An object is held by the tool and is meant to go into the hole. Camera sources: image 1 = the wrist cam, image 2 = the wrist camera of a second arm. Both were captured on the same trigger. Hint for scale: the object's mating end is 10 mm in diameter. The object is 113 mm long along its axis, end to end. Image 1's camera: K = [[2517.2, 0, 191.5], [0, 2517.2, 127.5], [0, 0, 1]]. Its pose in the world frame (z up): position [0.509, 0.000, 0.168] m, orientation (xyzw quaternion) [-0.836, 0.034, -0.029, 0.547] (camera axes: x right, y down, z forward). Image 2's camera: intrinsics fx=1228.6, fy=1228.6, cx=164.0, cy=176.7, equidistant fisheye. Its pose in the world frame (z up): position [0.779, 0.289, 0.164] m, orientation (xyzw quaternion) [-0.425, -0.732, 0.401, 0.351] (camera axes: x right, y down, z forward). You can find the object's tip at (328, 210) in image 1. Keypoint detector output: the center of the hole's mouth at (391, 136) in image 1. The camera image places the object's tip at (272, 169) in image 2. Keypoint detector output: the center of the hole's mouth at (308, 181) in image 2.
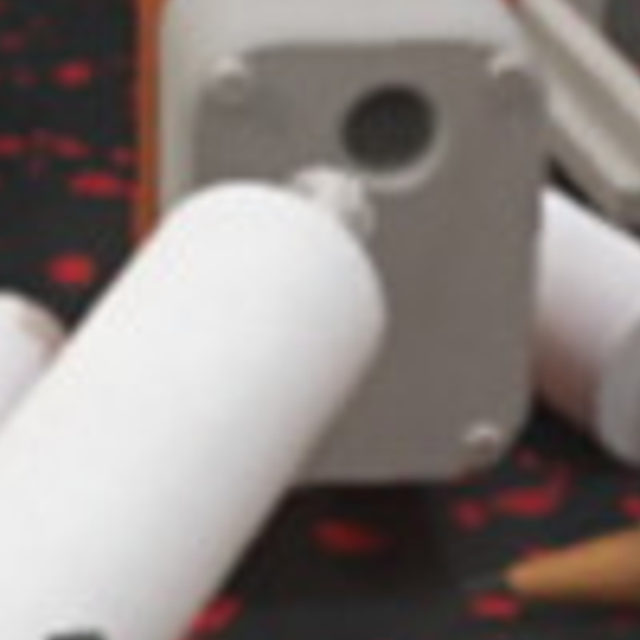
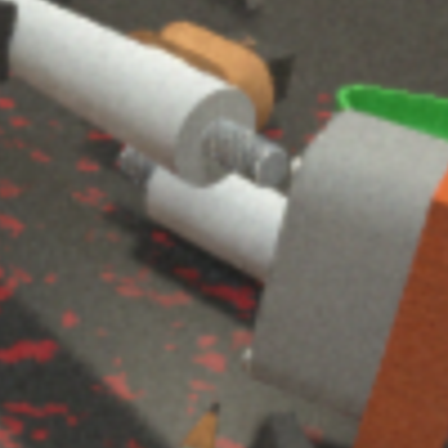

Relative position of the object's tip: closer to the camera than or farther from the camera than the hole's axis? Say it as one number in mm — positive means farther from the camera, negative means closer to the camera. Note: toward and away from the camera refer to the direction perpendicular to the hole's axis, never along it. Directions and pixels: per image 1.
+0.8
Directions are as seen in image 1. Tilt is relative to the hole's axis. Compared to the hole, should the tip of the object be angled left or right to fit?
Left.
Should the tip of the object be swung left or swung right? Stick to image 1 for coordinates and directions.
It should be swung left.
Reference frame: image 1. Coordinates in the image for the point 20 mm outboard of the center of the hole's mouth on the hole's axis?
(424, 217)
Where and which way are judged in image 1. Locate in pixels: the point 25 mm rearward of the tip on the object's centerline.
(240, 329)
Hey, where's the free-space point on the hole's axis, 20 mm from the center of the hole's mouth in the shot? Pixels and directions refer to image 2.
(219, 150)
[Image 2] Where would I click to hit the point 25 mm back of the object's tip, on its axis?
(196, 127)
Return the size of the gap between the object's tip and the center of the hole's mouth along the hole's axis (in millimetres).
9.9
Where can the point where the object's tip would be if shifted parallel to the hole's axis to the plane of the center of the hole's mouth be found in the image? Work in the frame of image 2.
(315, 183)
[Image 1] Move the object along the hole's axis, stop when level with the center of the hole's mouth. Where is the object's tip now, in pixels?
(315, 171)
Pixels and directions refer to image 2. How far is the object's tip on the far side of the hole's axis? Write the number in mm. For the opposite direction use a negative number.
+9.0
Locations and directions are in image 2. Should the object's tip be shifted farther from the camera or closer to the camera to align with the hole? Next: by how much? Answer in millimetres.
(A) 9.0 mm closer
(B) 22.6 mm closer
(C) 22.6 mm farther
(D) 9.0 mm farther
A
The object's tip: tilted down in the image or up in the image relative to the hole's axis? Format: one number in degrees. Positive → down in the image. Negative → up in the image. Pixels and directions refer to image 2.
+8
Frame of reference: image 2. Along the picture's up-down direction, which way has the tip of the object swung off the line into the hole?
Downward
